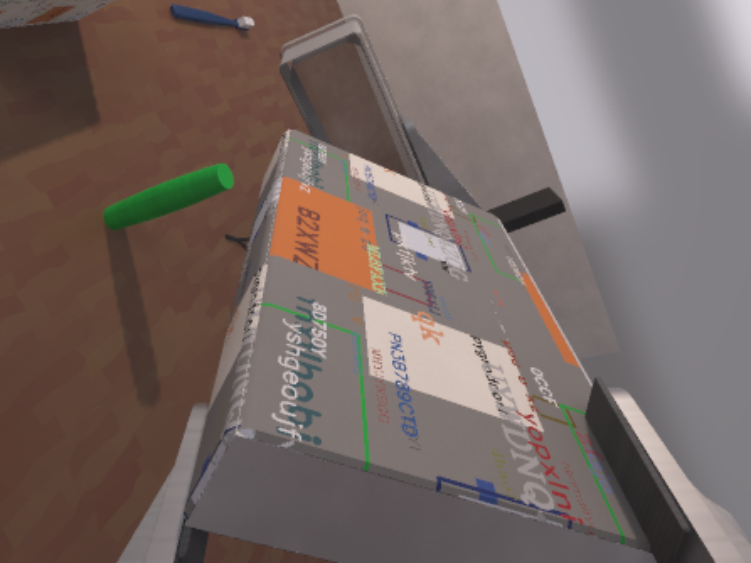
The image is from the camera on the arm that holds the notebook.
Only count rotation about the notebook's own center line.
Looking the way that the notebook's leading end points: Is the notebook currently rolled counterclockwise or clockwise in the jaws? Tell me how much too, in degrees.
26° clockwise
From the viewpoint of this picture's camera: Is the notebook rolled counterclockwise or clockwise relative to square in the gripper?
Clockwise
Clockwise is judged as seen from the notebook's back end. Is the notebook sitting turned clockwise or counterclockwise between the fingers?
Clockwise
